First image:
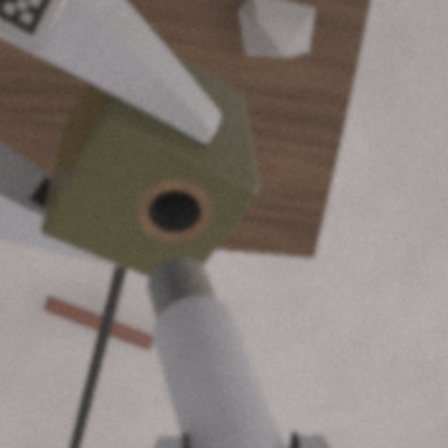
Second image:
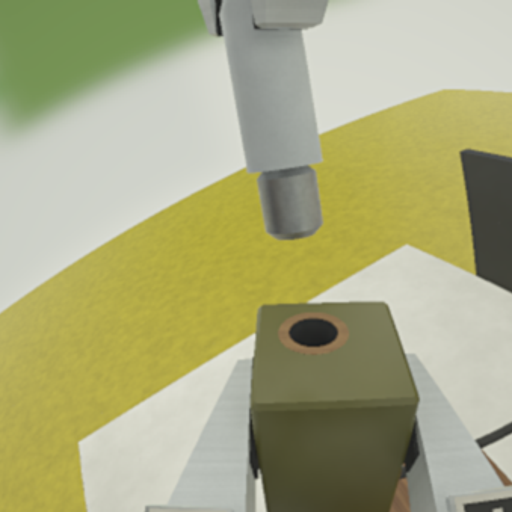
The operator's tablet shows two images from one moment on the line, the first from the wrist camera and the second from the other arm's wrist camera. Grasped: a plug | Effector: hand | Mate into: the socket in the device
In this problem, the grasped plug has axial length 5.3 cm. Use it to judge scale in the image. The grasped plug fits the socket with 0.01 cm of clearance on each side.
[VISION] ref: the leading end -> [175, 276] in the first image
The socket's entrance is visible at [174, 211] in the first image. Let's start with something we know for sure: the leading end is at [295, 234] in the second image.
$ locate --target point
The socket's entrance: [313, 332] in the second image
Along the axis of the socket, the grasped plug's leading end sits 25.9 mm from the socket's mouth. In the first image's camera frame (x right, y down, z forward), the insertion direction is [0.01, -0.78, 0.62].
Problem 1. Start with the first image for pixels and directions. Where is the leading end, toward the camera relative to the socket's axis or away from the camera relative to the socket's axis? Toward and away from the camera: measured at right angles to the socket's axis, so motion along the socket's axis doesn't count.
Toward
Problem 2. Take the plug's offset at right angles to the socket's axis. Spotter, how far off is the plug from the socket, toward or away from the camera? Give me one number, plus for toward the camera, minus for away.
+4.1 mm
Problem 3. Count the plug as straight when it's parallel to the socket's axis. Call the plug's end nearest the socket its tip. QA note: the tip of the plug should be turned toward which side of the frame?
Right
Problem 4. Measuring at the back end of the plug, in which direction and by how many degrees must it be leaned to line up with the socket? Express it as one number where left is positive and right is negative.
+13°
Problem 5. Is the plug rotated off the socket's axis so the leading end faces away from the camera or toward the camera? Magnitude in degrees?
0°
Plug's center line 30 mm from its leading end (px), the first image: [216, 396]
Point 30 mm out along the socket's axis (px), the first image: [175, 307]
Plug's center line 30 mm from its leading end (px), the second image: [271, 86]
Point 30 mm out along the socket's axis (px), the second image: [312, 211]
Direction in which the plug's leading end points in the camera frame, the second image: [0.15, 0.87, 0.47]
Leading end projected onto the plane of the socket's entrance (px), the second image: [298, 337]
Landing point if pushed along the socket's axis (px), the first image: [174, 196]
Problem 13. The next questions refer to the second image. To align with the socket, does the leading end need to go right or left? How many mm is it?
Right, 3.5 mm
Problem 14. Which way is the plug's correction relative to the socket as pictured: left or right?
Right
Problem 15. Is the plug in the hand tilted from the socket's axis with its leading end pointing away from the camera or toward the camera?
Toward
